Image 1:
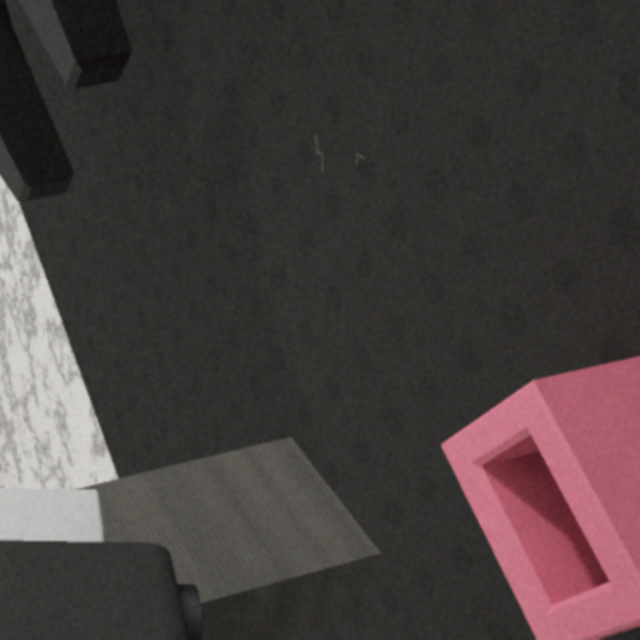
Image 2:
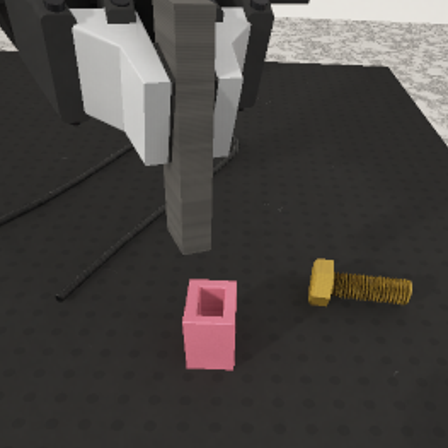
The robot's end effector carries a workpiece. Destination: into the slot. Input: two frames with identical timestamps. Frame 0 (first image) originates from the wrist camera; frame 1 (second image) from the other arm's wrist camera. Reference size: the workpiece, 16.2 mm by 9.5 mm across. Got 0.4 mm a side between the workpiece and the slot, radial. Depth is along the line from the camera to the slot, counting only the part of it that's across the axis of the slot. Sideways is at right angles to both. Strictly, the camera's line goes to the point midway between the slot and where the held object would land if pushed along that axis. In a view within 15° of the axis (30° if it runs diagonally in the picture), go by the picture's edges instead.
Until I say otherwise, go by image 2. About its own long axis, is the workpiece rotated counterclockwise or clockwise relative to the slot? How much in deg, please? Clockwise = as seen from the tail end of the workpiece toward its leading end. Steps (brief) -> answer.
Across its leading end, its midline runs from (174, 241) to (202, 236)
Matched to the slot, that would run from (174, 238) to (203, 240)
So it's rolled about 26° counterclockwise
=> 26° counterclockwise
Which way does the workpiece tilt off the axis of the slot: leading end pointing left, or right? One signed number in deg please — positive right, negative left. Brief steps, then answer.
Leading end at (188, 239)
50 mm back along its center line: (184, 54)
If it were straight, that would be at (175, 54)
The difference has a component of 8.7 px right
At about 4.18 px/mm, that's 8.7 / 4.18 = 2.1 mm
Its tail end leans asin(2.1 / 50) = 2° that way, so its leading end points left
=> -2
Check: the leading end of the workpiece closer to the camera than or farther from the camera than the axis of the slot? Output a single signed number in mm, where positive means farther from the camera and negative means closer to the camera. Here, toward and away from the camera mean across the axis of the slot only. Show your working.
Image 2: leading end at (188, 239), slot at (211, 300)
Image 1: leading end at (325, 524), slot at (536, 521)
Let g be the gap along the axis, d the offset away from image 2's camera, and s the offset to the right in image 2
s ≈ -6.9 mm
In image 2 it looks 20.0 mm out along the axis: 0.77 g + 0.64 d + 0.02 s = 20.0
In image 1 it looks -5.0 mm across the axis (down is positive): 0.97 d + 0.25 s = -5.0
Solving: g = 29.0 mm, d = -3.4 mm
=> -3.4
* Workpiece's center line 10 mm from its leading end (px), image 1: (237, 547)
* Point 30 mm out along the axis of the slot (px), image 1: (306, 583)
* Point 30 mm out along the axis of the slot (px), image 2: (209, 230)
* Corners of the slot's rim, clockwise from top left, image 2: (200, 286), (225, 287), (223, 315), (196, 314)
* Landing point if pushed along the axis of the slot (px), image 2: (193, 306)
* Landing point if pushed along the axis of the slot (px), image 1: (552, 466)
